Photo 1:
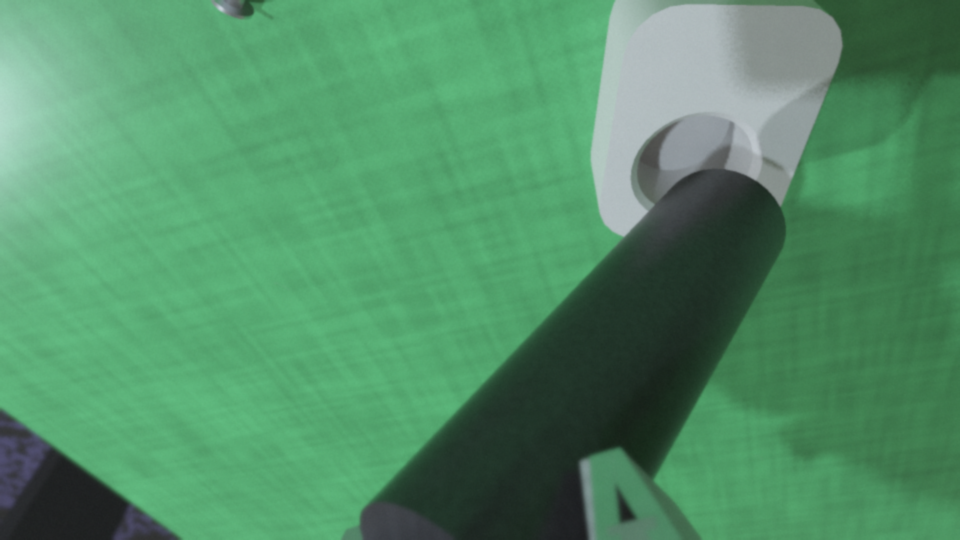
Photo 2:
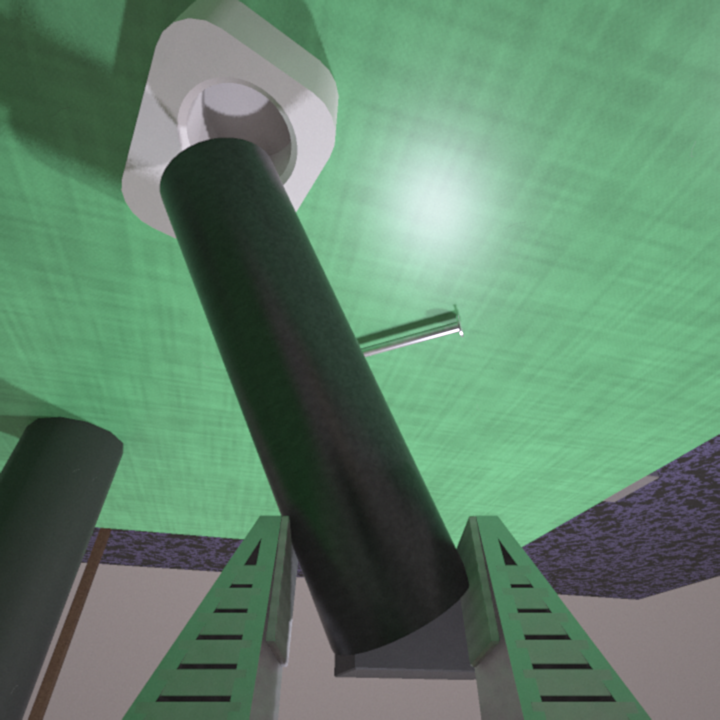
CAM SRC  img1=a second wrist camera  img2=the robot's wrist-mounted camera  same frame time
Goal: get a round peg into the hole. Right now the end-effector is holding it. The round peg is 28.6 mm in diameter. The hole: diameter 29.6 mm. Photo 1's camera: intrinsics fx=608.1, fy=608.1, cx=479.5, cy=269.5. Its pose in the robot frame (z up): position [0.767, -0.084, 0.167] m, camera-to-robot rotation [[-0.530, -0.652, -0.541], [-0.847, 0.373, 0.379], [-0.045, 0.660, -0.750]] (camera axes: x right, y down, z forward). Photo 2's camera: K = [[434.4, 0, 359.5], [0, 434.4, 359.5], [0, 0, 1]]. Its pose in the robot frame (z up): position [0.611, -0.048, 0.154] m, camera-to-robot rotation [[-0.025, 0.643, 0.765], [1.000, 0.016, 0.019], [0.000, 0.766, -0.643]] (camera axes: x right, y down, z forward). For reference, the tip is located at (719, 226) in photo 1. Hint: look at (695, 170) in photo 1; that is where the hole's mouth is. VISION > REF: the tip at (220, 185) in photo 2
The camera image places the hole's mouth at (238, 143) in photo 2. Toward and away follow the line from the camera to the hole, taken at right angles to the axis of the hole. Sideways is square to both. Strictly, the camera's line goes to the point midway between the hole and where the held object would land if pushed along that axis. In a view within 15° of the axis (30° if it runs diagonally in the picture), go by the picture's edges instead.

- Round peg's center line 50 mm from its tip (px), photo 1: (629, 346)
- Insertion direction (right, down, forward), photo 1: [0.05, -0.66, 0.75]
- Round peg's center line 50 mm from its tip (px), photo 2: (294, 360)
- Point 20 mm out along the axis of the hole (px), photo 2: (224, 178)
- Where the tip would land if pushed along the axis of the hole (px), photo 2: (237, 142)
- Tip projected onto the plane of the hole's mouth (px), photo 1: (696, 170)
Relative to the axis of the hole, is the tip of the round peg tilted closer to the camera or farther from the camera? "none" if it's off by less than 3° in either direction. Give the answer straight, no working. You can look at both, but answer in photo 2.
Closer
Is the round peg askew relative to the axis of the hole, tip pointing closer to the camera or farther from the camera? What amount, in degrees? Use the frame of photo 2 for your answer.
Closer, 6°
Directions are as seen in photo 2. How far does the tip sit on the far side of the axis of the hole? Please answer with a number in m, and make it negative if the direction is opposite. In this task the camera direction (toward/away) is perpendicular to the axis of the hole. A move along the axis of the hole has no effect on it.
0.000
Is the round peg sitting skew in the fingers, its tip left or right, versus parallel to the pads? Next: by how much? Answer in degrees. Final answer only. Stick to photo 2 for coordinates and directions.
Left, 24°
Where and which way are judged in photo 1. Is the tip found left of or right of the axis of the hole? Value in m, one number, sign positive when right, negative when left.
0.000
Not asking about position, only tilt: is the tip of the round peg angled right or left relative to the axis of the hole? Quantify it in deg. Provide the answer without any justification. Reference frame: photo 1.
Right, 26°
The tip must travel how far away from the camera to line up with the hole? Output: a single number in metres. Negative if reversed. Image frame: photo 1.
0.000
